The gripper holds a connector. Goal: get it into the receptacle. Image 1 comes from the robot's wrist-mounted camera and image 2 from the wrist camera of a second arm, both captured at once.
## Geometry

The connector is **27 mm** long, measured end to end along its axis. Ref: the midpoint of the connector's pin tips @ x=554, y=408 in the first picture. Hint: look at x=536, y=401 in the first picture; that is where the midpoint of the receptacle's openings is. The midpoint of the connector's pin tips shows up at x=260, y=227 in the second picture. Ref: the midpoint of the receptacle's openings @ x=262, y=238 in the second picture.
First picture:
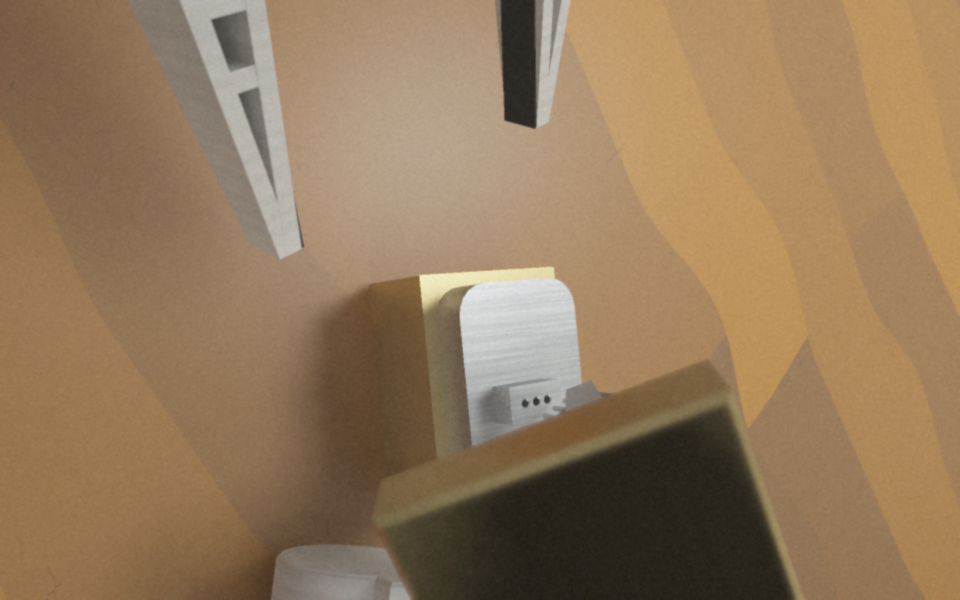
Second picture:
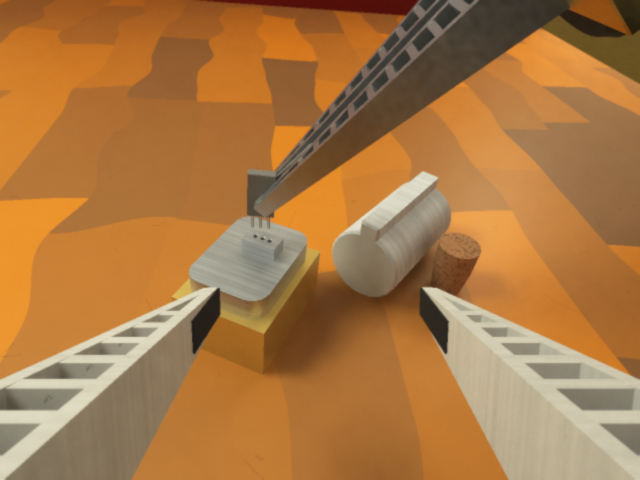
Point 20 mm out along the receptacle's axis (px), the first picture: x=593, y=405
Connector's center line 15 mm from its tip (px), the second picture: x=261, y=198
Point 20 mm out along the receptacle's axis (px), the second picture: x=263, y=200
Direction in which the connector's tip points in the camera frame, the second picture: [-0.11, 0.80, 0.59]
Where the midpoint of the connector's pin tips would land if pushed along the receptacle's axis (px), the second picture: x=260, y=234
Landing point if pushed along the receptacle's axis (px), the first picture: x=544, y=407
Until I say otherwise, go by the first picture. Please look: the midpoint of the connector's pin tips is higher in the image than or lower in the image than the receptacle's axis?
Lower
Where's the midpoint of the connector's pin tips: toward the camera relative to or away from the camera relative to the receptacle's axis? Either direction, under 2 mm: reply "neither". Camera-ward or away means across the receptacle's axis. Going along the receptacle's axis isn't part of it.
Away
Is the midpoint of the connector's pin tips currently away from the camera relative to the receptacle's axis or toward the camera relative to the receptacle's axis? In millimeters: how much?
2.5 mm away
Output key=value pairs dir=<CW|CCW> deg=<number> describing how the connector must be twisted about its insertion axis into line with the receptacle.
dir=CW deg=22.5
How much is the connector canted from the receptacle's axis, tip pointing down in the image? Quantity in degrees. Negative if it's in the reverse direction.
-2.5
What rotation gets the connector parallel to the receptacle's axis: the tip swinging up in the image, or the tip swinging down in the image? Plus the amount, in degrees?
2.5° down
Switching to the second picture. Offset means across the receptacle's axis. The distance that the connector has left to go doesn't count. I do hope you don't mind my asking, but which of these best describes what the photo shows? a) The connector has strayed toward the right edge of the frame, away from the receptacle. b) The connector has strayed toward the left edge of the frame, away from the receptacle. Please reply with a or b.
b
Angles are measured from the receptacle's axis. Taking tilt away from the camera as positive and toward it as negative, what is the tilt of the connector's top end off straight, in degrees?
+2.2°
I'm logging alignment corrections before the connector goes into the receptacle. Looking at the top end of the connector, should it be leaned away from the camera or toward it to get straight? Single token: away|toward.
toward
